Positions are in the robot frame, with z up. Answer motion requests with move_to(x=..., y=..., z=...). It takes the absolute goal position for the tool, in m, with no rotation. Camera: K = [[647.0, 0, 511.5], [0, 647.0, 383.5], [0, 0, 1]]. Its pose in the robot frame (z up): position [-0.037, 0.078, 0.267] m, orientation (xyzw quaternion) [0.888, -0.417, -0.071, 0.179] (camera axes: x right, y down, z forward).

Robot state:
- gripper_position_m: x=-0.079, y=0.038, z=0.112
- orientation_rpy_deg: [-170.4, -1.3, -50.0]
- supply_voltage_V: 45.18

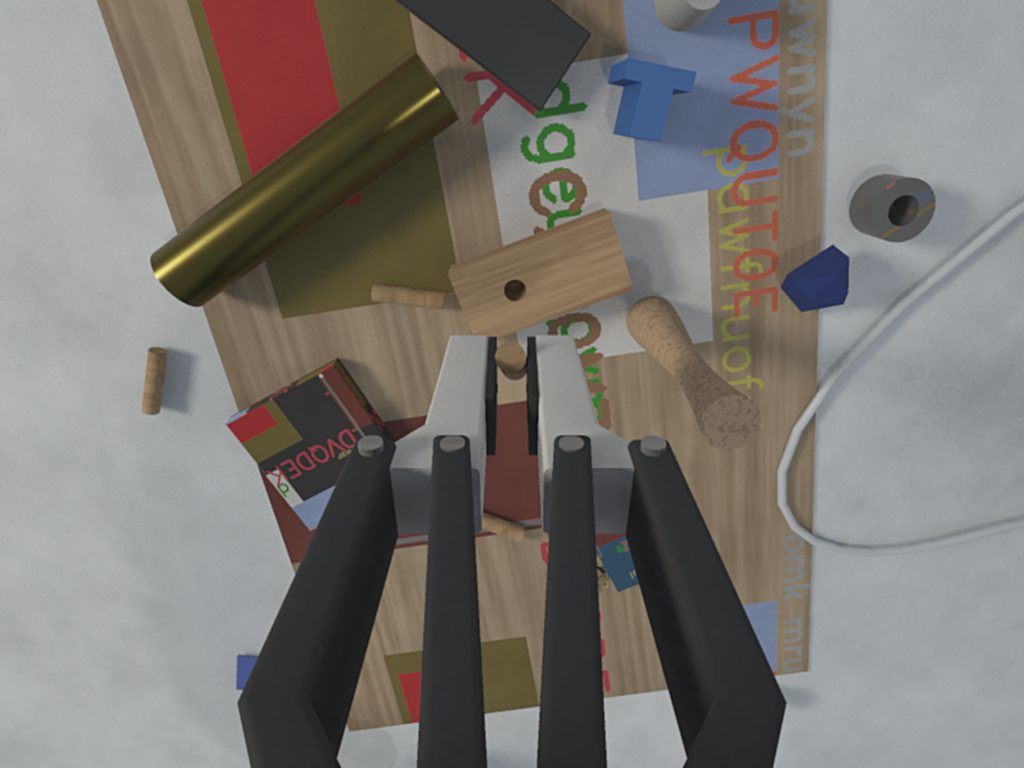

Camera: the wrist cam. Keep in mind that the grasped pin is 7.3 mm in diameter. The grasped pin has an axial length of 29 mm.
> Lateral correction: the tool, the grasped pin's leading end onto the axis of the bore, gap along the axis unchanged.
move_to(x=-0.076, y=0.037, z=0.112)
